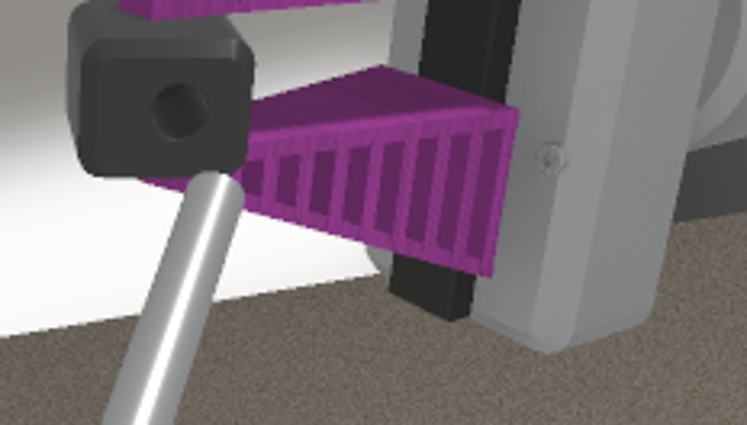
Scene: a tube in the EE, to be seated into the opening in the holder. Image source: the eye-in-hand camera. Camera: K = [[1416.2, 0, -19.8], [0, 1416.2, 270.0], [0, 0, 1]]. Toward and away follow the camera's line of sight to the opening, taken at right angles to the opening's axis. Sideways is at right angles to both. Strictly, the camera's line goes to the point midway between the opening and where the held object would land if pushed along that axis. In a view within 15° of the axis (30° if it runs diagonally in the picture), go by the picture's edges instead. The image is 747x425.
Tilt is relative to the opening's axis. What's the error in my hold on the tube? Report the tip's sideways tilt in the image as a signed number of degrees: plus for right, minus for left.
29°

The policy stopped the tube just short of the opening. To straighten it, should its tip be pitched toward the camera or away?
Its tip should be pitched away from the camera.
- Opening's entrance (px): [179, 112]
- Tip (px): [215, 194]
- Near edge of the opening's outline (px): [167, 88]
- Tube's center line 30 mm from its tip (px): [141, 409]
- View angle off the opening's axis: 20°
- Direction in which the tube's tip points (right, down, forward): [0.33, -0.70, 0.63]
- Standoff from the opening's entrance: 31 mm
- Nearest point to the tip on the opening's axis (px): [223, 200]
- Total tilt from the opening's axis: 31°
